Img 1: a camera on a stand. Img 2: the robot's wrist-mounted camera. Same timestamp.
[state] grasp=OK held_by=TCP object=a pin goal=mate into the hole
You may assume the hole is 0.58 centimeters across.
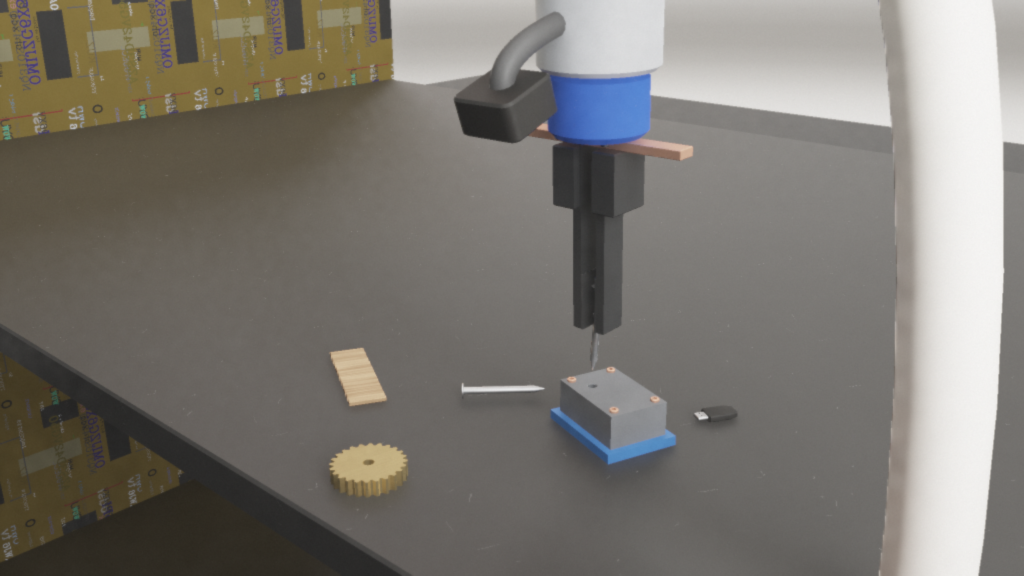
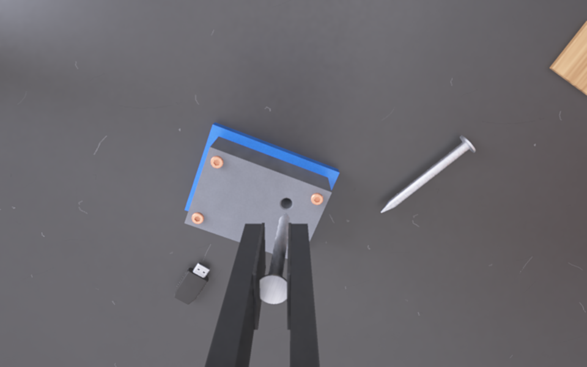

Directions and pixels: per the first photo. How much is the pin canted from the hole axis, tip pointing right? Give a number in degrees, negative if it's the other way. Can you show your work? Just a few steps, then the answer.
Tip at [592, 369]
20 mm back along its center line: [595, 341]
If it were straight, that would be at [593, 341]
The difference has a component of 2.0 px right
At about 1.54 px/mm, that's 2.0 / 1.54 = 1.3 mm
Its tail end leans asin(1.3 / 20) = 4° that way, so its tip points left
Final answer: -4
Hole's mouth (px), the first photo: [592, 385]
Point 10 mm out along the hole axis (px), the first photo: [592, 371]
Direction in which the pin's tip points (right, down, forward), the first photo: [-0.05, 0.93, 0.36]
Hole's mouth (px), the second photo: [286, 203]
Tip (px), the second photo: [286, 213]
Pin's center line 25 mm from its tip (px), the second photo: [281, 239]
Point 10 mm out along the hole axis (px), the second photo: [286, 211]
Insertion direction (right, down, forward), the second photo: [0.00, -0.33, 0.94]
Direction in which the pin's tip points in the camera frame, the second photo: [0.06, -0.36, 0.93]
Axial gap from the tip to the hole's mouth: 11.5 mm
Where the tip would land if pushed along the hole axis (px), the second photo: [286, 204]
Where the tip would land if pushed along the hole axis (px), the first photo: [592, 385]
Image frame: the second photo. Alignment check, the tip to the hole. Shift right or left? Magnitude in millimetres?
0.0 mm
